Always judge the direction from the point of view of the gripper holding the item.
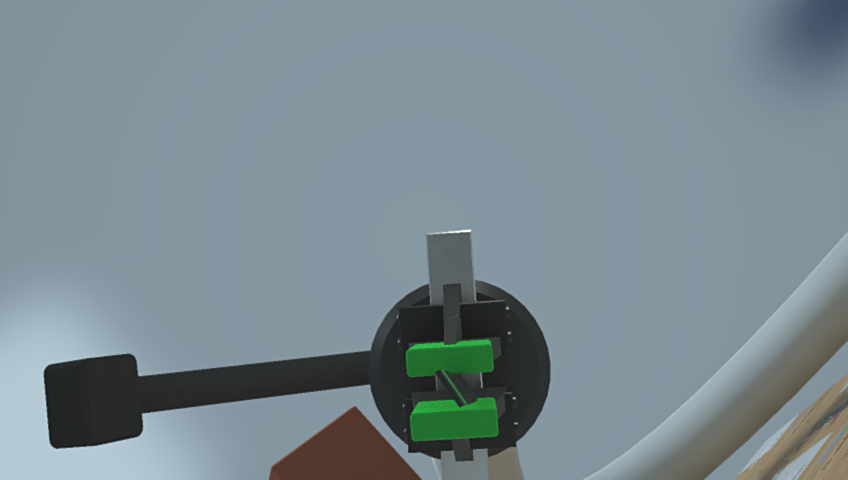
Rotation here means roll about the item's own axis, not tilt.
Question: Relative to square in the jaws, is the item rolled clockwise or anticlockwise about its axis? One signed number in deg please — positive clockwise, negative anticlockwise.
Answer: +32
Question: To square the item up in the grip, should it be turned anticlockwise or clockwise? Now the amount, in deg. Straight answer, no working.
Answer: anticlockwise, 32 degrees
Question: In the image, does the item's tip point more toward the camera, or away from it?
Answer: toward
